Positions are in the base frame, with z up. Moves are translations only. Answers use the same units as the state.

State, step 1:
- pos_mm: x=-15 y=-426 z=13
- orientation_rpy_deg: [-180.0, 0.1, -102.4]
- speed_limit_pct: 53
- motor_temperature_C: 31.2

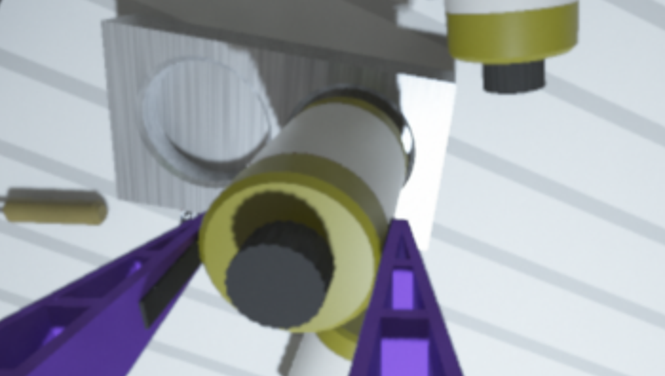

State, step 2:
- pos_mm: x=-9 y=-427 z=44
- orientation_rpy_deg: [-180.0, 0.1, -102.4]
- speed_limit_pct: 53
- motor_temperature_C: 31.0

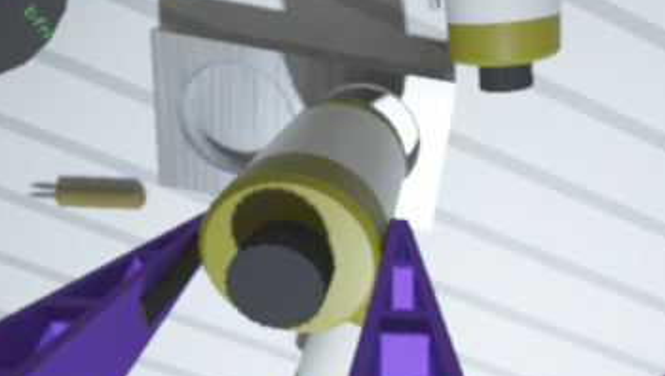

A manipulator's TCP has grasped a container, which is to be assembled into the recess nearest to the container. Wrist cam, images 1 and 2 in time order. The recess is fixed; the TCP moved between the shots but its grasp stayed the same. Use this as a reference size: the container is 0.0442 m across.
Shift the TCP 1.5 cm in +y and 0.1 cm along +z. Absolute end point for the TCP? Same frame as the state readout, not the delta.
x=-9 y=-412 z=45
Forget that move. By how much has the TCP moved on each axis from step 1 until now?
x=6 y=-1 z=31
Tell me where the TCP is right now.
x=-9 y=-427 z=44
